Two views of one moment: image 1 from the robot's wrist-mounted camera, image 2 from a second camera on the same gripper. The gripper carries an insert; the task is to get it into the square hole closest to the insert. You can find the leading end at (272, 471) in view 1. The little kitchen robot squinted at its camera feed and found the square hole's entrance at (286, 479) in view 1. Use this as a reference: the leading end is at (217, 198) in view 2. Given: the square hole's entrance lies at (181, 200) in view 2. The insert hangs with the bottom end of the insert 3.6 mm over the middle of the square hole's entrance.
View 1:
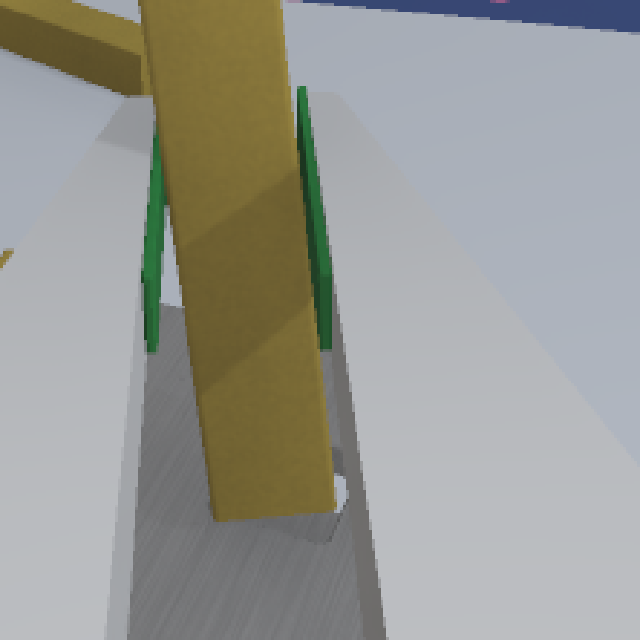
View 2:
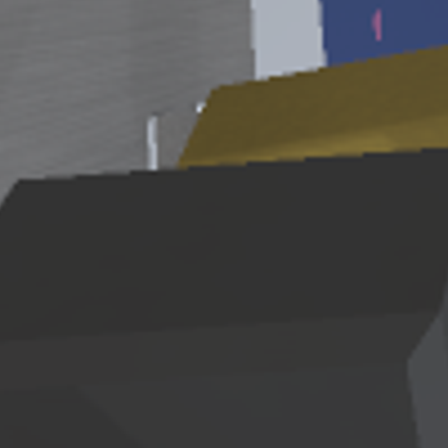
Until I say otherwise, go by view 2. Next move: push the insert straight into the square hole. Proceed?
Not yet. Tilt the insert's tail end 5.5° toward the bottom of the picture, pivoting on its leading end. Twist it 22.4° clockwise, as seen from its tail end. Shift the insert 3.2 mm to the far side. Then push it straight in.
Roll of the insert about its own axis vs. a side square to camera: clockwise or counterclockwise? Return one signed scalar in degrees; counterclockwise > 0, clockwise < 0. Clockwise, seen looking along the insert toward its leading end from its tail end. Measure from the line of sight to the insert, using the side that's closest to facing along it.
26.9
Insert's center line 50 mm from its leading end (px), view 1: (214, 16)
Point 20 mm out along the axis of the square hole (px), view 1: (284, 317)
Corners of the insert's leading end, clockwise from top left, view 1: (213, 435), (327, 424), (337, 511), (212, 522)
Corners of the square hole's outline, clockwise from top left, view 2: (149, 119), (202, 103), (211, 275), (158, 307)
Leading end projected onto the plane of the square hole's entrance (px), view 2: (167, 202)
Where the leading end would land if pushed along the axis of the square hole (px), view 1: (273, 500)
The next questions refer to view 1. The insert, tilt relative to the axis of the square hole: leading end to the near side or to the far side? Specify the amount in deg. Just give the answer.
Near side, 1.8°
